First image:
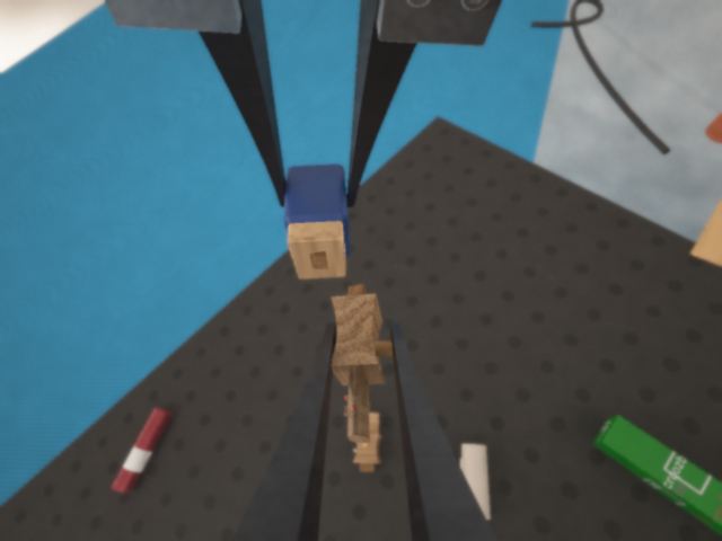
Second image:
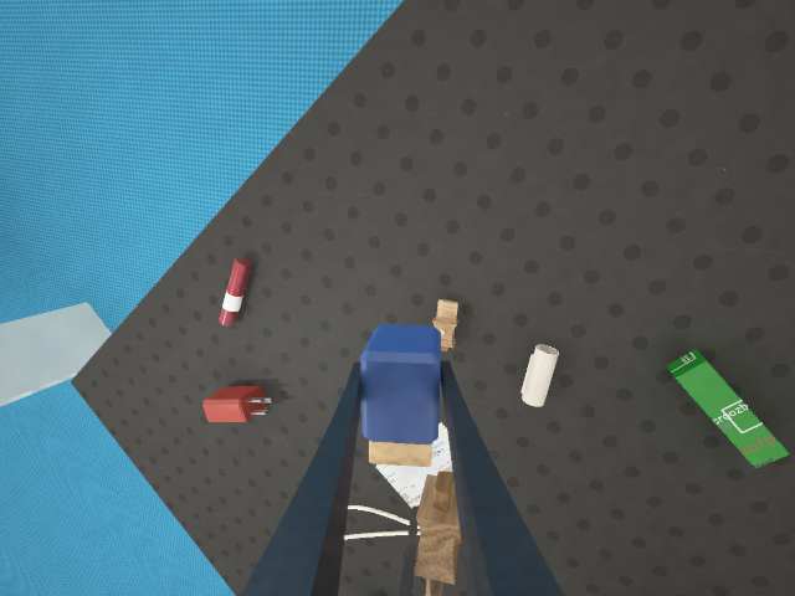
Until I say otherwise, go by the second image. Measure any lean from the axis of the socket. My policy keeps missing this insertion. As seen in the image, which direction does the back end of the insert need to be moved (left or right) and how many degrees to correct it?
Right, 3 degrees

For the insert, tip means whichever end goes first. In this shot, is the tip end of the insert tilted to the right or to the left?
It's tilted to the right.

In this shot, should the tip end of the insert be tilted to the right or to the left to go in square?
It should be tilted to the left.

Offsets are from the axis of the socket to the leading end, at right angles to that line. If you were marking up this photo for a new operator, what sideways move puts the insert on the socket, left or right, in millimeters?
Left, 11.5 mm

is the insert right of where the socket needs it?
yes
